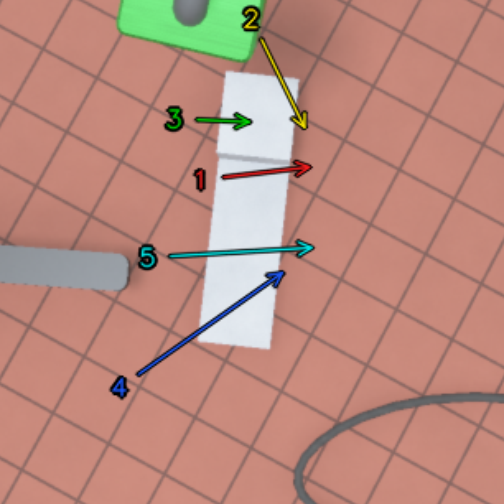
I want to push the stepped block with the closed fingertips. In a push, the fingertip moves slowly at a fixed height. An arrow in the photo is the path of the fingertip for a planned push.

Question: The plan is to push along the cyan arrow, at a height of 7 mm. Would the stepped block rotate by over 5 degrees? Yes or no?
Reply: Yes
